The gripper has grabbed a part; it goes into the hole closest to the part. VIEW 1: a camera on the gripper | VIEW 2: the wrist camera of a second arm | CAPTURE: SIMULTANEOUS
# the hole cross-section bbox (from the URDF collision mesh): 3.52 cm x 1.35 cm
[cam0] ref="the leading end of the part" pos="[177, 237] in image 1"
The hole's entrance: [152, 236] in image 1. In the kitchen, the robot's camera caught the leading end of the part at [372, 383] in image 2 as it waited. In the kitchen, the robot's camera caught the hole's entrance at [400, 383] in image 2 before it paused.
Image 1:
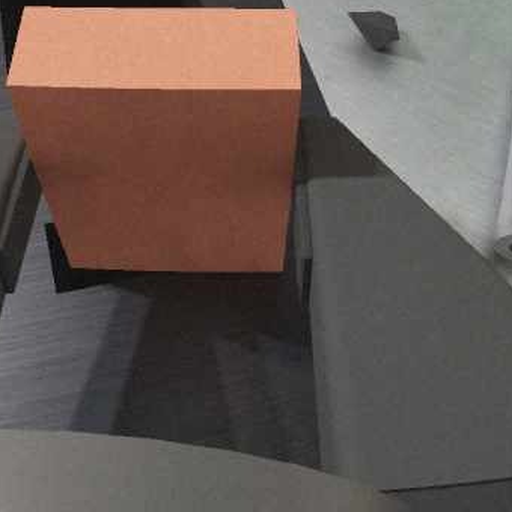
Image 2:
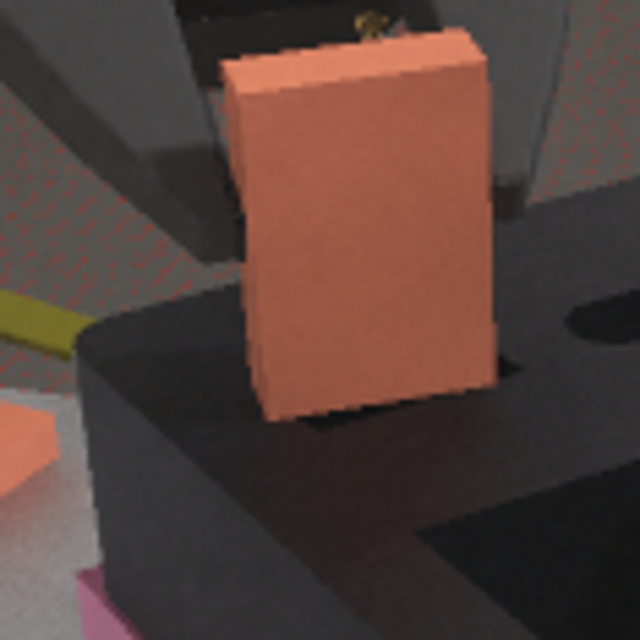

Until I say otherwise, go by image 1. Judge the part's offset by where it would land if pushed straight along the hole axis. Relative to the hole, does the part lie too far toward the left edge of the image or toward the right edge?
It lies too far toward the right edge.
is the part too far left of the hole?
no
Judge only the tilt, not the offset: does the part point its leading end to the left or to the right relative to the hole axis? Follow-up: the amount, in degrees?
left, 1°
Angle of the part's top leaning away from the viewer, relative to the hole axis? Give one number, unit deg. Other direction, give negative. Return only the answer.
1
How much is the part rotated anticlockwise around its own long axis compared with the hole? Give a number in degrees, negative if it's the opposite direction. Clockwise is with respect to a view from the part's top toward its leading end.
-16
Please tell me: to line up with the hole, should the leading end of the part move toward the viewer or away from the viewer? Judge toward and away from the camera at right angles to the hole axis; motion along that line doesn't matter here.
away
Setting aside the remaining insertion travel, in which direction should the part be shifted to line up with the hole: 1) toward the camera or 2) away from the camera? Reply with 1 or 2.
2
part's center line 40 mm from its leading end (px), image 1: [160, 93]
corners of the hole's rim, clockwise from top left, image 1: [44, 223], [243, 179], [265, 246], [56, 294]
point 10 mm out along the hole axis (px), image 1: [146, 209]
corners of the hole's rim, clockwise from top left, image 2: [275, 397], [478, 338], [524, 371], [318, 432]
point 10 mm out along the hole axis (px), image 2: [398, 322]
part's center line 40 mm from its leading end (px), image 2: [357, 126]
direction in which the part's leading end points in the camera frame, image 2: [0.04, 0.79, 0.61]
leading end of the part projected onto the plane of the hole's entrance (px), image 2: [372, 387]
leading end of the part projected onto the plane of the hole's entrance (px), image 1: [177, 238]
